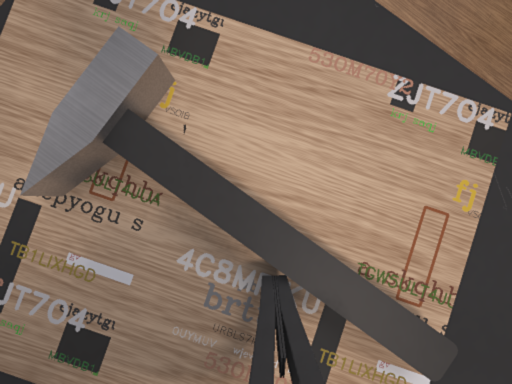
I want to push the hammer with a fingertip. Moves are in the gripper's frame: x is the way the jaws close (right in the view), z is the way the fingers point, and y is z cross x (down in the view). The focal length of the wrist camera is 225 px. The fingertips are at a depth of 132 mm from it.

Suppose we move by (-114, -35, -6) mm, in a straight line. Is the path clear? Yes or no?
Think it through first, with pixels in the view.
Path of the gripper's tip: (274, 285) to (42, 252)
Height above the table: 7 mm to 30 mm
Nothing is in the way.
Answer: Yes

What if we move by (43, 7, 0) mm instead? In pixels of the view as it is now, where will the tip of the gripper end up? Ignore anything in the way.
(345, 291)

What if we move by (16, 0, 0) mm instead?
(301, 284)

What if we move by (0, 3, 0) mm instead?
(274, 289)

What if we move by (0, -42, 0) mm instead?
(275, 227)

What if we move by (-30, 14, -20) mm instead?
(221, 335)
